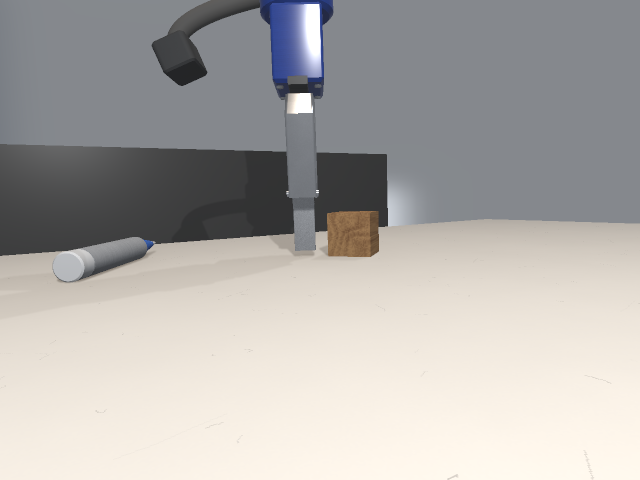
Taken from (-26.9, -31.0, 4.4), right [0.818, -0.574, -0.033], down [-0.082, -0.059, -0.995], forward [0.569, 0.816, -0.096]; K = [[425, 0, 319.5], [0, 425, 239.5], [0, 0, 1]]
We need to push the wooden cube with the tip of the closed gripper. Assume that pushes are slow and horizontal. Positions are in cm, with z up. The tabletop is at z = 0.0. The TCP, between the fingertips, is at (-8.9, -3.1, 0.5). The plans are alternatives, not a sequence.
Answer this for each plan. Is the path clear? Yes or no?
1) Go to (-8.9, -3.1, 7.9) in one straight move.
Yes
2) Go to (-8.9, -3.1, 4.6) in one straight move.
Yes
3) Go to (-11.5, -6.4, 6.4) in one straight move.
Yes
